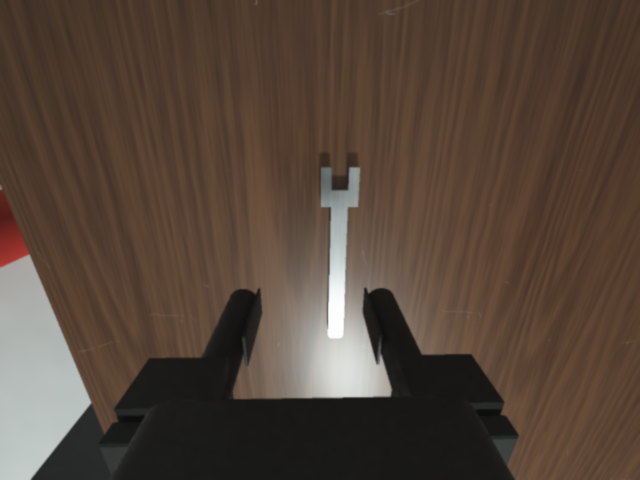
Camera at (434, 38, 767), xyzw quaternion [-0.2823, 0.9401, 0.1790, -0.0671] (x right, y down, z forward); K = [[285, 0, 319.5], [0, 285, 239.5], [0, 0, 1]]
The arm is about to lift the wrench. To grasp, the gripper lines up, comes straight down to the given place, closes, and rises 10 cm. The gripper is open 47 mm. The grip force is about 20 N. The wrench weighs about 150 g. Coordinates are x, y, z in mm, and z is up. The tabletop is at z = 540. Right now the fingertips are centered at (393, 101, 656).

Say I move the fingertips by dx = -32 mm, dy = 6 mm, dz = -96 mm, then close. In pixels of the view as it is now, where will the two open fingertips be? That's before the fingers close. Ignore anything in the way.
(311, 256) and (370, 256)

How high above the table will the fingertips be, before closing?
20 mm

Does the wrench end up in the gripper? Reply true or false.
false
